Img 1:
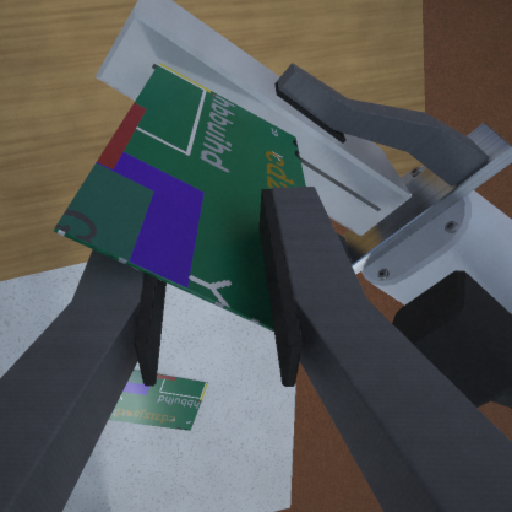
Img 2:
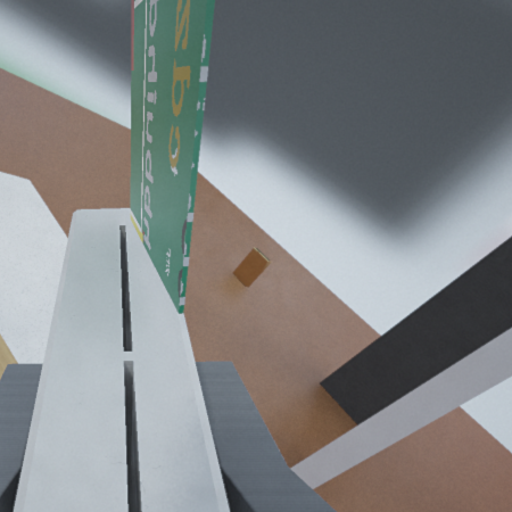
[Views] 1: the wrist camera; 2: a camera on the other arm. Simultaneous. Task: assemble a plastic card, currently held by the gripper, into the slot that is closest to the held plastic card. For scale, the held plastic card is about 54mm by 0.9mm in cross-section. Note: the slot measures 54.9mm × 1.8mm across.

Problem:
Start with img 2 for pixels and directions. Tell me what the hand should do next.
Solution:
Tilt the plastic card's rear end 6° closer to the camera, pivoting on its tip. Twist it 7° clockwise, as seen from its rear end. Move the plastic card 5.8 mm left. Then guide it straight in.
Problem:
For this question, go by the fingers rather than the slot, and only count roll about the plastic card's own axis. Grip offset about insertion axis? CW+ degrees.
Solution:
+30°
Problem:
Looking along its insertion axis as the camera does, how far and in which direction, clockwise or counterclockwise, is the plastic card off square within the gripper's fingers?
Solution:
It's 30° clockwise off square in the fingers.
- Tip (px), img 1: [229, 101]
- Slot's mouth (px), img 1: [218, 107]
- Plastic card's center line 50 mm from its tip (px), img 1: [219, 181]
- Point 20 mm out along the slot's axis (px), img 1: [219, 135]
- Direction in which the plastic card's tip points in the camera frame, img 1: [0.12, -0.52, 0.84]
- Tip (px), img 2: [150, 255]
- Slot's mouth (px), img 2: [124, 274]
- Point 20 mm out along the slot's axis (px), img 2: [124, 189]
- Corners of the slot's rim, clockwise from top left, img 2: [119, 226], [125, 226], [132, 349], [123, 349]
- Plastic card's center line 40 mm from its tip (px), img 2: [158, 31]
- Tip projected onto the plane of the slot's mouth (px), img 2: [149, 274]
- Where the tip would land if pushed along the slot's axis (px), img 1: [228, 95]
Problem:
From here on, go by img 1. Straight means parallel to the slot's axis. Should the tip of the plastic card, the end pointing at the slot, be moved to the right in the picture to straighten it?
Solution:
No
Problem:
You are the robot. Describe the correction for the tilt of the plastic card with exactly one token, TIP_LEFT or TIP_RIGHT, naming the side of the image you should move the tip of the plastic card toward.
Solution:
TIP_LEFT
